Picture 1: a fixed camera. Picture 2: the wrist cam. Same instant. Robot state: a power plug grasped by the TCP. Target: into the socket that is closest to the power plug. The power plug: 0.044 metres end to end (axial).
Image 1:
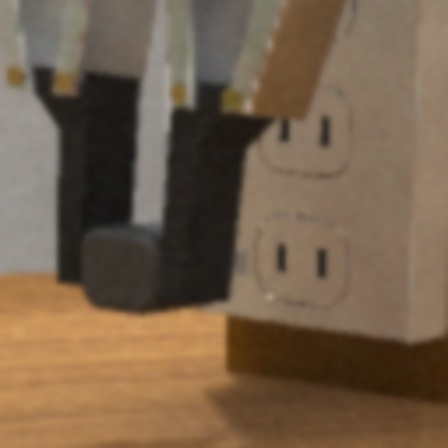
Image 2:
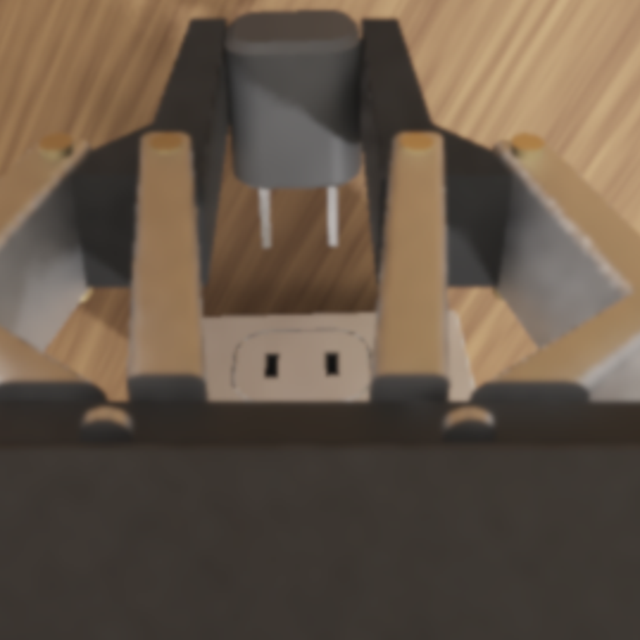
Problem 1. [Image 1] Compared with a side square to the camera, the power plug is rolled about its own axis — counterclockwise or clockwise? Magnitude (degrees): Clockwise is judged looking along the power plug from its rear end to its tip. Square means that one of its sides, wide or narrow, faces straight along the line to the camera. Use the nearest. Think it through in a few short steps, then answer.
Across its tip, its midline runs from (226, 271) to (226, 245)
Square to the camera, that would run from (228, 271) to (224, 245)
So it's rolled about 12° clockwise
Answer: 12 degrees clockwise
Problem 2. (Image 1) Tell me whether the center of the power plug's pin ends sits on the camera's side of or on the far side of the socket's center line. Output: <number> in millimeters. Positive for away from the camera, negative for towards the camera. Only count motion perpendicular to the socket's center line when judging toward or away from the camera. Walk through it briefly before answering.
Image 1: tip at (226, 258), socket at (301, 260)
Image 2: tip at (300, 238), socket at (301, 364)
Let g be the gap along the axis, d the offset away from image 1's camera, and s the offset downward in image 1
s ≈ -3.2 mm
In image 1 it looks 18.6 mm out along the axis: 0.56 g + 0.83 d = 18.6
In image 2 it looks 23.4 mm out along the axis: 0.77 g + 0.12 d + 0.63 s = 23.4
Solving: g = 33.0 mm, d = 0.2 mm
Answer: 0.2
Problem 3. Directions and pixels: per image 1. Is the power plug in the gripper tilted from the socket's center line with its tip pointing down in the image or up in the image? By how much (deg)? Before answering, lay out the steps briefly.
Tip at (226, 258)
30 mm back along its center line: (153, 267)
If it were straight, that would be at (153, 268)
The difference has a component of 0.5 px up in the image
At about 4.24 px/mm, that's 0.5 / 4.24 = 0.1 mm
Its rear end leans asin(0.1 / 30) = 0° that way
Answer: 0 degrees
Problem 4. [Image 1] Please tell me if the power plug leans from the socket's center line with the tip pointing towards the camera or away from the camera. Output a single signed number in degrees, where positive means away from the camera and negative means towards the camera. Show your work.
If it were straight, the power plug would be seen about 36° from end-on
It's seen about 36° from end-on
Its rear end leans 36 - 36 = 0°
Answer: 0
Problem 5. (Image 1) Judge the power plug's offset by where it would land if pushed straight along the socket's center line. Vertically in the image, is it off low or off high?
High
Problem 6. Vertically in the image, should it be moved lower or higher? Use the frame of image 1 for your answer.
Lower
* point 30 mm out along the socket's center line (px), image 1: (235, 270)
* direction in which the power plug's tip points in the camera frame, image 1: [0.44, -0.23, 0.87]
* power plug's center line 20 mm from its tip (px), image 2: (296, 147)
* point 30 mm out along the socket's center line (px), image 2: (297, 243)
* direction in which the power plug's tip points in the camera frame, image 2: [0.03, 0.92, 0.39]
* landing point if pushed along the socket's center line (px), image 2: (305, 374)
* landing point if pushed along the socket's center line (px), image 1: (299, 248)
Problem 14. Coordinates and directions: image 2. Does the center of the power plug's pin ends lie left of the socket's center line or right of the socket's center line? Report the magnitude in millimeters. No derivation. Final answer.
0.7 mm right
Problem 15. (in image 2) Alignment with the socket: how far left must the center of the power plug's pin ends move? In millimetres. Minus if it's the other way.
0.7
